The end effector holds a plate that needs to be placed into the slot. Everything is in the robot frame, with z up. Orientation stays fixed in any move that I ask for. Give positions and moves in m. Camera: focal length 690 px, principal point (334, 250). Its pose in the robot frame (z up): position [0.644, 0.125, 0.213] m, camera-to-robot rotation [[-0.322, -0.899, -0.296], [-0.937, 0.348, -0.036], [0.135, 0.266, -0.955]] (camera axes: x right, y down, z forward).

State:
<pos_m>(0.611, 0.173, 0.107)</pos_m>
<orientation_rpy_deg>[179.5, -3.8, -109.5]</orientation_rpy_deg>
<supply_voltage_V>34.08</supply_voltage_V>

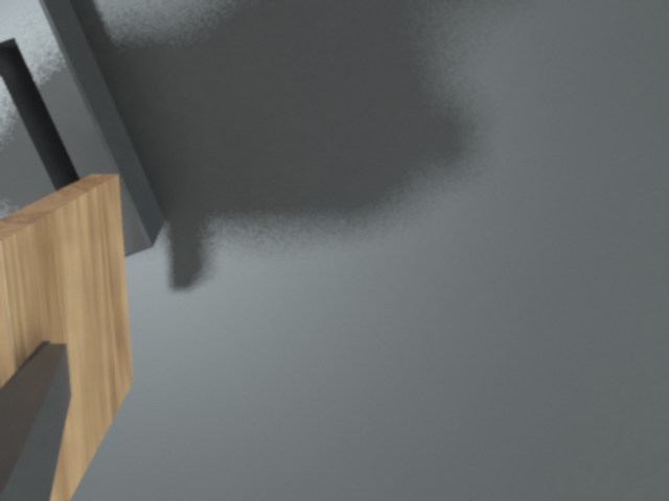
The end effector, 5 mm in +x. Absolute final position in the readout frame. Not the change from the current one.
(0.616, 0.173, 0.107)

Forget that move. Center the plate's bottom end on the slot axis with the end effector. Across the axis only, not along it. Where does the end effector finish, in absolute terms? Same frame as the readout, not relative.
(0.645, 0.179, 0.107)

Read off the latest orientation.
[179.5, -3.8, -109.5]
